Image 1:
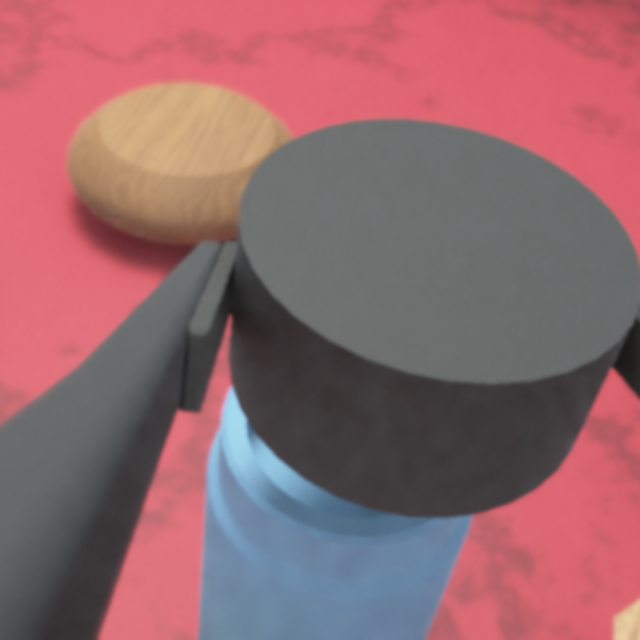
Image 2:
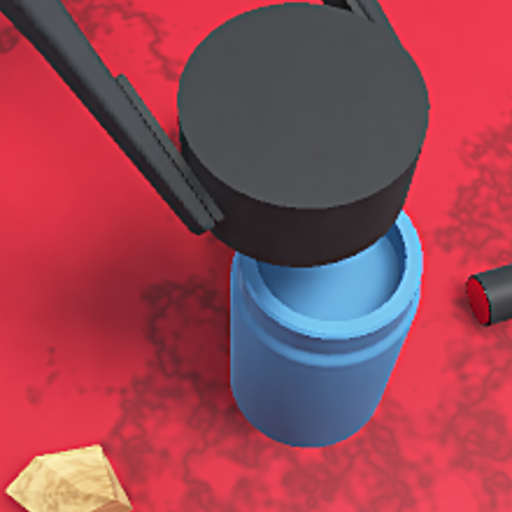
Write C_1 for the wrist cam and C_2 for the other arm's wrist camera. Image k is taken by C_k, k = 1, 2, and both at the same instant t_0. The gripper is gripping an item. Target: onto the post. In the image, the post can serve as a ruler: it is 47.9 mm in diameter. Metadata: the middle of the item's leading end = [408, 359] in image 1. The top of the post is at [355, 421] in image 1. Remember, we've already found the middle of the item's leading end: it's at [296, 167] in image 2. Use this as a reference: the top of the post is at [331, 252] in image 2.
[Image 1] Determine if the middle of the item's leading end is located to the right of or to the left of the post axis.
right

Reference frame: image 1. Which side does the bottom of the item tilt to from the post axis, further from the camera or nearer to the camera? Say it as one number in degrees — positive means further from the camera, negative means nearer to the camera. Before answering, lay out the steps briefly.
Bottom at [408, 359]
20 mm back along its center line: [435, 259]
If it were straight, that would be at [435, 259]
The difference has a component of 0.0 px further from the camera
At about 4.67 px/mm, that's 0.0 / 4.67 = 0.0 mm
Its top leans asin(0.0 / 20) = 0° that way
=> 0

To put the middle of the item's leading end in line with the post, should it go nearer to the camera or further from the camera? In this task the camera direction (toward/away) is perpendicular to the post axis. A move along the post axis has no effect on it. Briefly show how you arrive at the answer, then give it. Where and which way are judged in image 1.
Image 1: bottom at [408, 359], post at [355, 421]
Image 2: bottom at [296, 167], post at [331, 252]
Let g be the gap along the axis, d the offset away from image 1's camera, and s the offset to the right in image 1
s ≈ 6.2 mm
In image 1 it looks 10.4 mm out along the axis: 0.63 g + 0.78 d - 0.02 s = 10.4
In image 2 it looks 18.0 mm out along the axis: 0.48 g - 0.66 d - 0.58 s = 18.0
Solving: g = 30.1 mm, d = -10.8 mm
=> further
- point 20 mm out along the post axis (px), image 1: [371, 345]
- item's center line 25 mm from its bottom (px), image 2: [303, 101]
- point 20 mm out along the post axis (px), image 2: [339, 212]
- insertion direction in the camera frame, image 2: [-0.05, 0.45, 0.89]
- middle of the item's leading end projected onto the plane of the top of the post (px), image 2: [289, 230]
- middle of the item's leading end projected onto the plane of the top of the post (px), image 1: [377, 478]
